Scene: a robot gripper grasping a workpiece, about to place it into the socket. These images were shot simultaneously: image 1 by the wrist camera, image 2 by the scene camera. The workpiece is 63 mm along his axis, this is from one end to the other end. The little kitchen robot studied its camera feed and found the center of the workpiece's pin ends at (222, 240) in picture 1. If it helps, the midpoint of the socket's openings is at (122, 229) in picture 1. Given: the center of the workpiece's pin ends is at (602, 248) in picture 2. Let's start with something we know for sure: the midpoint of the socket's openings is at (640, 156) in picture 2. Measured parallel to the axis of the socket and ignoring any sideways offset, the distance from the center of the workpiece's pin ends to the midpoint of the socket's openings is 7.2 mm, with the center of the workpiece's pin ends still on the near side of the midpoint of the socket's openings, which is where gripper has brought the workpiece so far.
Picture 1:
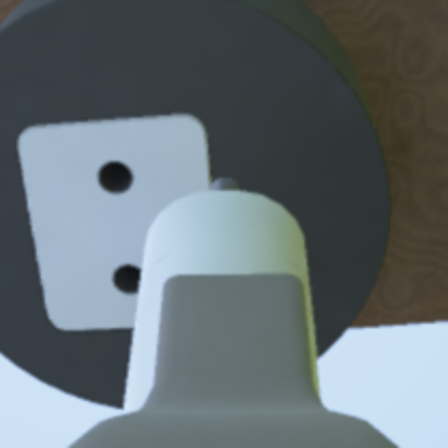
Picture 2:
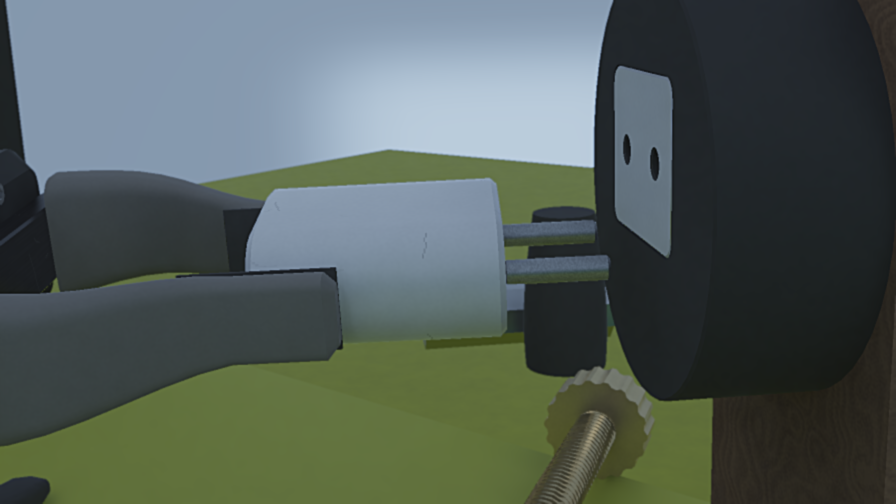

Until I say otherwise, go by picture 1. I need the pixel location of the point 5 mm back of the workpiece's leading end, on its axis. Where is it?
(221, 257)
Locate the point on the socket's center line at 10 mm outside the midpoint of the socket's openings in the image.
(115, 257)
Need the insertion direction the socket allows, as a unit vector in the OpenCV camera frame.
[0.11, -0.37, 0.92]
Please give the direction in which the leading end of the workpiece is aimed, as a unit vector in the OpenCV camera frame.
[0.08, -0.47, 0.88]
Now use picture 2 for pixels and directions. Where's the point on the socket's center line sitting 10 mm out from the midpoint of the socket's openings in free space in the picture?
(586, 159)
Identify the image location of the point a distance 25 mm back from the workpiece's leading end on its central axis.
(468, 255)
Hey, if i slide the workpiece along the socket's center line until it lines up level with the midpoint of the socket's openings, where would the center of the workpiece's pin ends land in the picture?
(640, 246)
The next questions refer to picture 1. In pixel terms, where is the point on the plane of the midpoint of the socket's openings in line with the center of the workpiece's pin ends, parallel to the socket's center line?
(223, 220)
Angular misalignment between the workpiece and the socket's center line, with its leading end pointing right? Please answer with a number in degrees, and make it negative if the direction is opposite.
-2
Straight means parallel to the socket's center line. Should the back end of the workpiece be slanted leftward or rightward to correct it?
It should be slanted leftward.
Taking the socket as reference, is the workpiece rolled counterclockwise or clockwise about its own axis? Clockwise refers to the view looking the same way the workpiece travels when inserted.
clockwise
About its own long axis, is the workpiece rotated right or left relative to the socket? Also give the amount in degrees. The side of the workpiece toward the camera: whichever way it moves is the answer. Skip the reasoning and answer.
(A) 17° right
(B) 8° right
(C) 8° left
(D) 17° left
B
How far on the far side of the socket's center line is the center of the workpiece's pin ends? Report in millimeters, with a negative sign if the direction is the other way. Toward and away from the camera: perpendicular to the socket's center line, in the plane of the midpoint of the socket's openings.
-4.8
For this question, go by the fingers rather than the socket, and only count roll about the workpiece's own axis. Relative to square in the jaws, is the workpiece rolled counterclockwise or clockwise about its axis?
clockwise
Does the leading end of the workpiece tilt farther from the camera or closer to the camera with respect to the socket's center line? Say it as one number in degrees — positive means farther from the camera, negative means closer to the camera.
-6
